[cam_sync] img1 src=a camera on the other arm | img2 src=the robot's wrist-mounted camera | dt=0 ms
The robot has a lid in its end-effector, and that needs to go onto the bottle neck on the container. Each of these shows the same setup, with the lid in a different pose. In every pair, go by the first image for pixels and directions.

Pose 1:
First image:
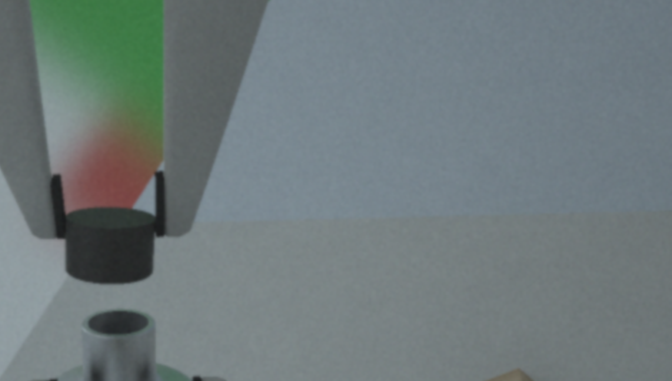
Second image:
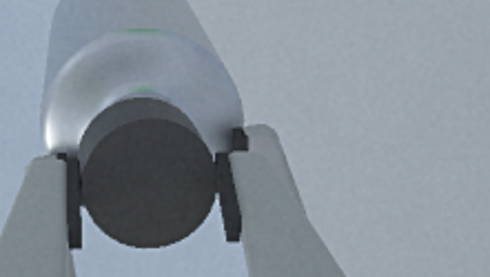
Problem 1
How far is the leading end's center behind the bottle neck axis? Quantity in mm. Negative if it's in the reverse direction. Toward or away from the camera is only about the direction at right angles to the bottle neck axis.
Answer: 4.9
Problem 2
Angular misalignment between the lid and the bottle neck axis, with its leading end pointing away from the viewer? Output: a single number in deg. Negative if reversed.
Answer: -1

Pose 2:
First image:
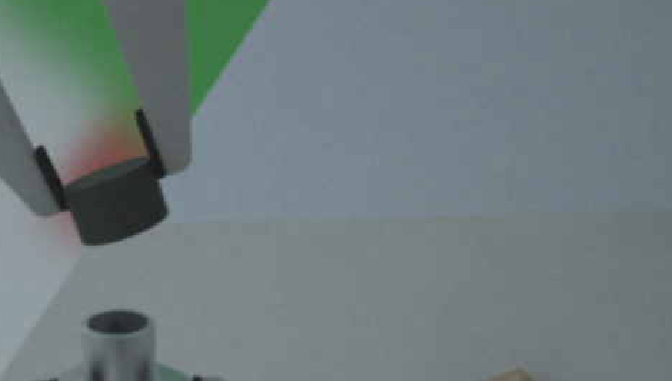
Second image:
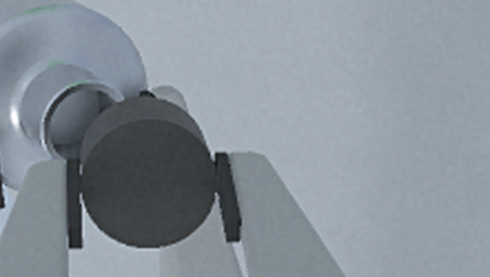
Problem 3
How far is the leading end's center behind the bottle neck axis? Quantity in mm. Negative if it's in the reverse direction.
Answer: 0.6
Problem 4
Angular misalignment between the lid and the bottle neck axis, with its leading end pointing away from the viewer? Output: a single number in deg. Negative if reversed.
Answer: -1

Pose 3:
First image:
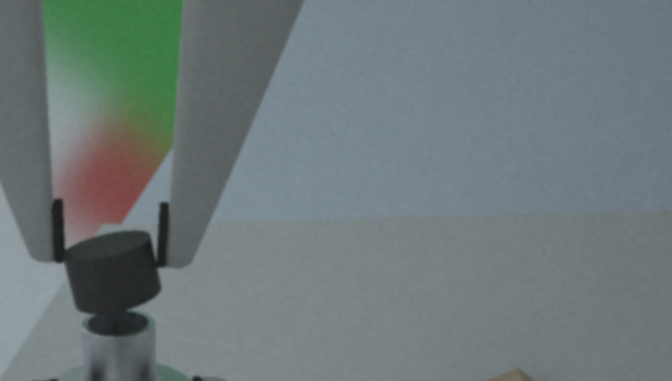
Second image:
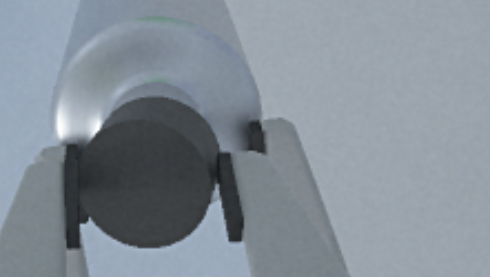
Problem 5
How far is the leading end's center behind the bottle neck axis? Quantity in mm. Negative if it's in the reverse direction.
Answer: 2.0
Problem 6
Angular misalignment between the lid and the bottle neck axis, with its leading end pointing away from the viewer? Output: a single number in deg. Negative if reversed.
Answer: -1

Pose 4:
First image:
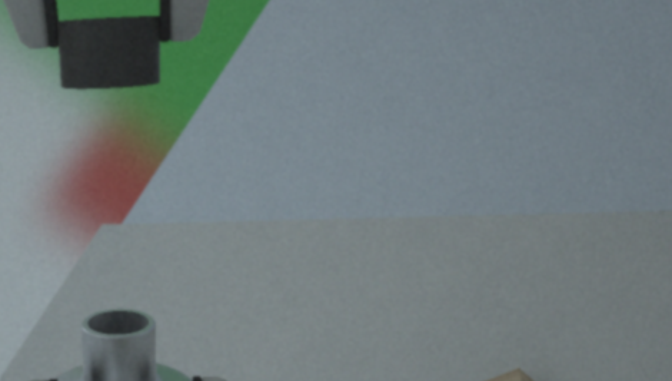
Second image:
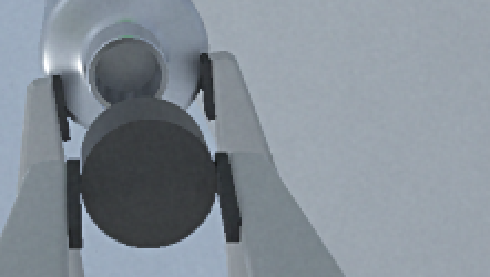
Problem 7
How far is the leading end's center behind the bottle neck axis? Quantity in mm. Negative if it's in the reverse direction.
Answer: 0.0
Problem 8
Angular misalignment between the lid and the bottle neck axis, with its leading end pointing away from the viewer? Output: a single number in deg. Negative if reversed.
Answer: 0

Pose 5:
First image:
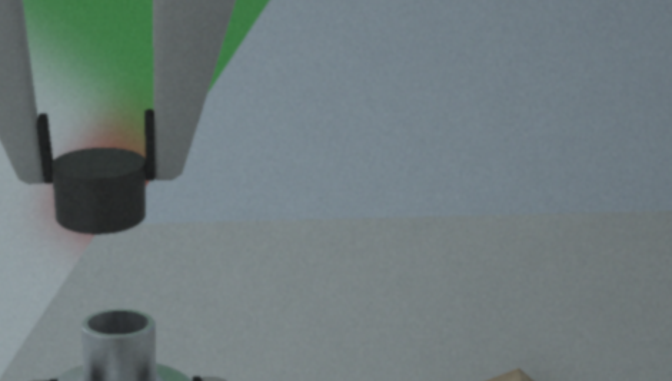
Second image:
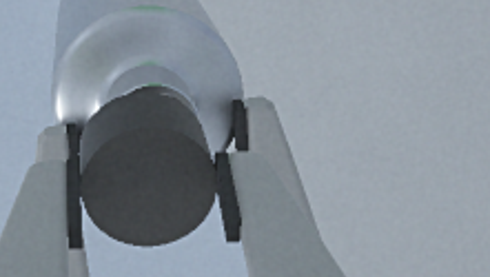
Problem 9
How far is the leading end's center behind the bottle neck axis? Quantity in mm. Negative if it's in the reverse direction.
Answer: 4.8
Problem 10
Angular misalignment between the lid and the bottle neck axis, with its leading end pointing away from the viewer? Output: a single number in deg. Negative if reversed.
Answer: 9
